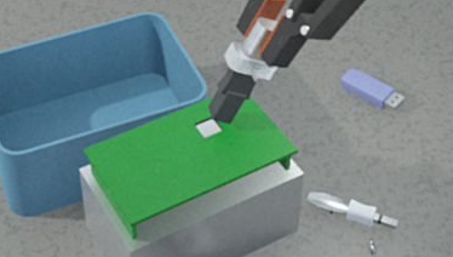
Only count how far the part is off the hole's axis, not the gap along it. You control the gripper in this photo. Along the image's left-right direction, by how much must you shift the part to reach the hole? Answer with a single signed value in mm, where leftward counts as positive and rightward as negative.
+6 mm
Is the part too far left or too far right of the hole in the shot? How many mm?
Right, 6 mm
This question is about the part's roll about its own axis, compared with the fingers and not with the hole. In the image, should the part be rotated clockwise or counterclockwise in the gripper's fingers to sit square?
counterclockwise
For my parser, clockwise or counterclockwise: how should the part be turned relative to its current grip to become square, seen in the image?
counterclockwise
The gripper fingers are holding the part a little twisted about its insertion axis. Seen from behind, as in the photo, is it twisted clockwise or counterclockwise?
Clockwise
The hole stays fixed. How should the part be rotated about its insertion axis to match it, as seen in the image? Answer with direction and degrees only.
counterclockwise 18 degrees
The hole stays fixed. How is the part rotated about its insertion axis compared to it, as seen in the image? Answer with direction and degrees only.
clockwise 18 degrees
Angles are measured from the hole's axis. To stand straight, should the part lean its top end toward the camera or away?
toward
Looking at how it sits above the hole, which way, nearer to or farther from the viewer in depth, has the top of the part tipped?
Away from the viewer
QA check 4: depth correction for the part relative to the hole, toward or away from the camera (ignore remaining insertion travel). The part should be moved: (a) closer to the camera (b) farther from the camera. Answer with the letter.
a
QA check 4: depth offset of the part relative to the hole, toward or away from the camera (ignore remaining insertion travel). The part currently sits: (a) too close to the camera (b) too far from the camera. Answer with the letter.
b
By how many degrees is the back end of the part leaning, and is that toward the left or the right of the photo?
25°, toward the right.
